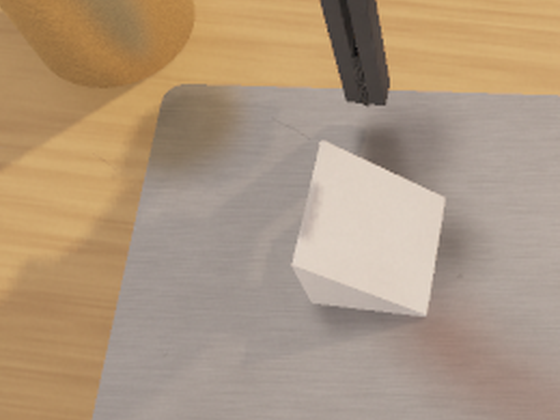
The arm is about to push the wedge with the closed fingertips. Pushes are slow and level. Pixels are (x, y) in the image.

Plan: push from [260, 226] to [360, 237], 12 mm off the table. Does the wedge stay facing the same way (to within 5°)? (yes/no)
yes
